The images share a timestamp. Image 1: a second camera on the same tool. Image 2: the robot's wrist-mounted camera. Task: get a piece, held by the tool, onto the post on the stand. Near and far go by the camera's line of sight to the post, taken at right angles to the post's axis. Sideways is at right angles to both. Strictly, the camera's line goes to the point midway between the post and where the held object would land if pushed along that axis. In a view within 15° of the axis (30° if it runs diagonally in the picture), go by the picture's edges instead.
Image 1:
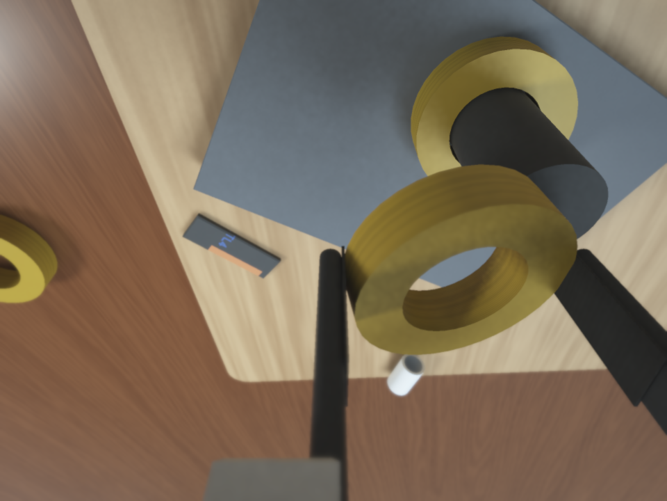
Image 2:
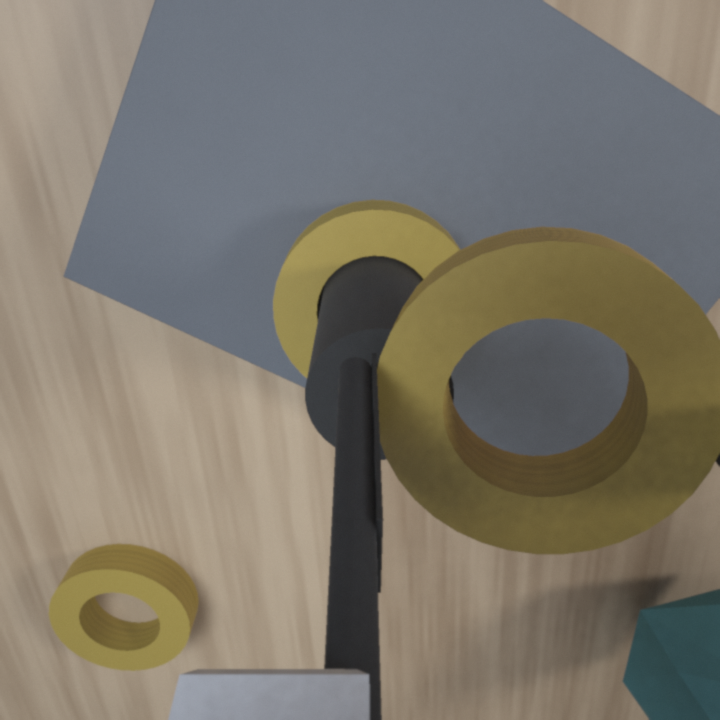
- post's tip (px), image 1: (548, 213)
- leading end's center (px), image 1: (442, 252)
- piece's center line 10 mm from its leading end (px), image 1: (460, 285)
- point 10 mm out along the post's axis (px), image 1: (566, 241)
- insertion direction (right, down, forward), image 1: [-0.01, -0.67, 0.75]
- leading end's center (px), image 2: (535, 379)
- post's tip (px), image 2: (379, 397)
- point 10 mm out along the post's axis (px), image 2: (380, 428)
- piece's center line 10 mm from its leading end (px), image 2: (540, 406)
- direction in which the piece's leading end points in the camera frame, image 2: [0.20, -0.35, 0.92]
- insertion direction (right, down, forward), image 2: [0.01, -0.42, 0.91]
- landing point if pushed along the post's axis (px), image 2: (526, 363)
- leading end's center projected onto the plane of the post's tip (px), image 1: (437, 235)

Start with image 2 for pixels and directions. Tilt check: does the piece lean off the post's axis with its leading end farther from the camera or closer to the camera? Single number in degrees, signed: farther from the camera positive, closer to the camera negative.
7

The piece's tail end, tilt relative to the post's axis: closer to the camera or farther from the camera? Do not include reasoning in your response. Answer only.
closer

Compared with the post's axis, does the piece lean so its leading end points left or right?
right

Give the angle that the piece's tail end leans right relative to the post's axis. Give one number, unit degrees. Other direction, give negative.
-9

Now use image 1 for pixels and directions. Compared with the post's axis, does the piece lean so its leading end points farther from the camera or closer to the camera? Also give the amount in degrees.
9° closer
